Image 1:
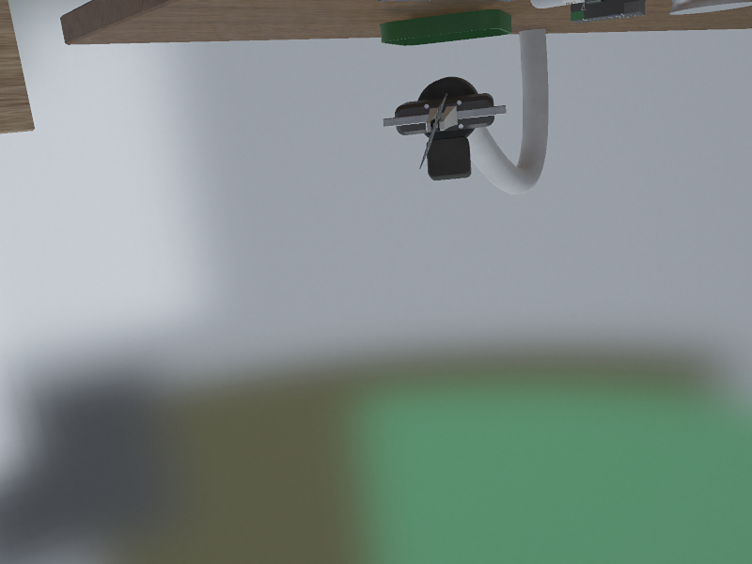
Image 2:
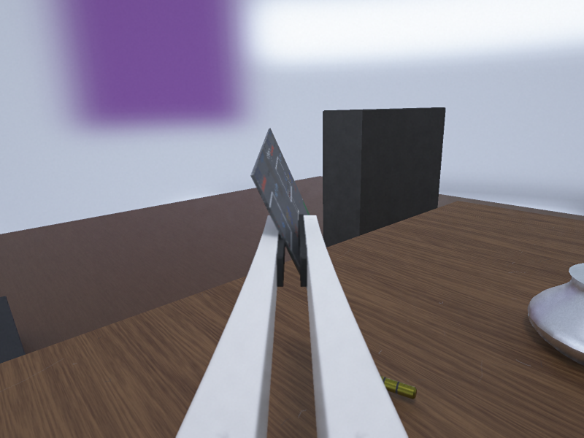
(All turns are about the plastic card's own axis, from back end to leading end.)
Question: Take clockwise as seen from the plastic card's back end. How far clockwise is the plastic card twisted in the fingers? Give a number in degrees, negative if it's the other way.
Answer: -24
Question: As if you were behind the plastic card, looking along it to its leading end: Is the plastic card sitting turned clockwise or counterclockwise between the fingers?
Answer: counterclockwise
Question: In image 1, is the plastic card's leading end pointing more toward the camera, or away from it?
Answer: toward
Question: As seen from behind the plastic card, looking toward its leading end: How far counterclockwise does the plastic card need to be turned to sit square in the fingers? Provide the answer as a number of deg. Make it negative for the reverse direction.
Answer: -24
